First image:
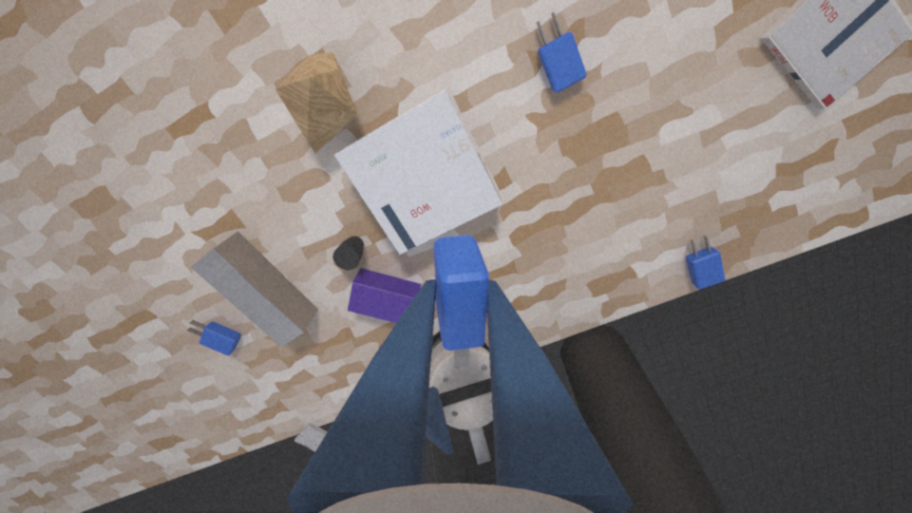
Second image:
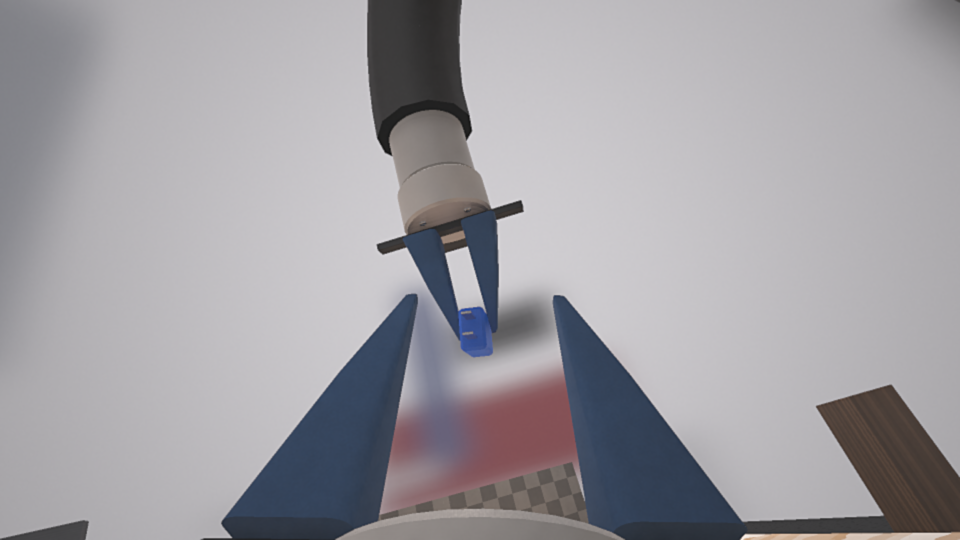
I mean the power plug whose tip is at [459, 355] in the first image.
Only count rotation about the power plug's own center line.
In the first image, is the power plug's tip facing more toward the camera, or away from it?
away
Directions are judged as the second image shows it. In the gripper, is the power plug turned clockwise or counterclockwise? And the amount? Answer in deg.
10 degrees clockwise
